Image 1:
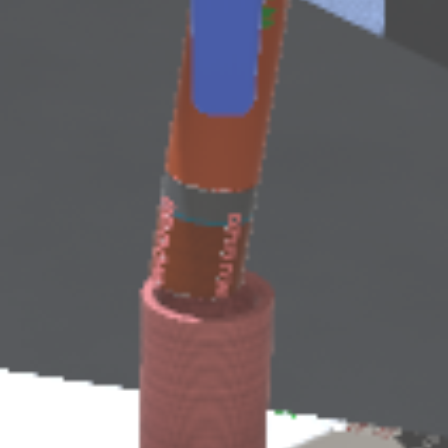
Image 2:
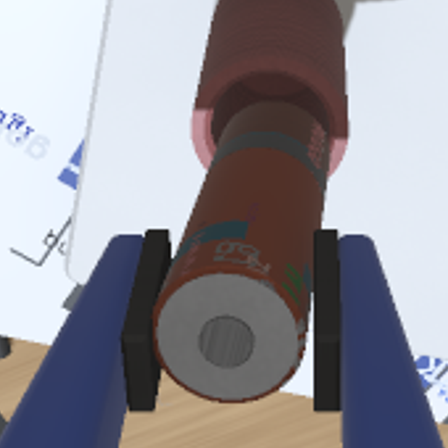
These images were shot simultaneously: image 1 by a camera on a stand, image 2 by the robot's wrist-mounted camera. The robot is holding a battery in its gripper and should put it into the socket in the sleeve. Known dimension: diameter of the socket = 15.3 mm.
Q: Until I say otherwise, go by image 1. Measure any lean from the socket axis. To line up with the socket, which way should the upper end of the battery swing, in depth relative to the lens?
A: Toward the lens
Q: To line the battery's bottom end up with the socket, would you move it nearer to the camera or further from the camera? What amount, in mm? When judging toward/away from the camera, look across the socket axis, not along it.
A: Further, 0.6 mm
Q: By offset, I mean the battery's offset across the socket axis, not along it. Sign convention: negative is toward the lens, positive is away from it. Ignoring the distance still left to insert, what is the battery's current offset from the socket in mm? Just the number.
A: -0.6
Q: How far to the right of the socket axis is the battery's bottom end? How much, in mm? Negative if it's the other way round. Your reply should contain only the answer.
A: -2.0
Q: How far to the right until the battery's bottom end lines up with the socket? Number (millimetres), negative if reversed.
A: 2.0
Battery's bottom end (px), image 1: (195, 281)
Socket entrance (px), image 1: (208, 293)
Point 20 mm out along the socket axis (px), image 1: (211, 175)
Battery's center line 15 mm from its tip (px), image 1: (209, 191)
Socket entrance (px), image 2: (269, 131)
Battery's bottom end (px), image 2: (274, 153)
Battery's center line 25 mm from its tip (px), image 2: (255, 230)
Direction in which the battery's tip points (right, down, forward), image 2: [0.05, -0.44, 0.90]
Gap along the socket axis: 2.3 mm
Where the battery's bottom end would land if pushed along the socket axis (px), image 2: (275, 145)
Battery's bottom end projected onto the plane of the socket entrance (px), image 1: (194, 294)
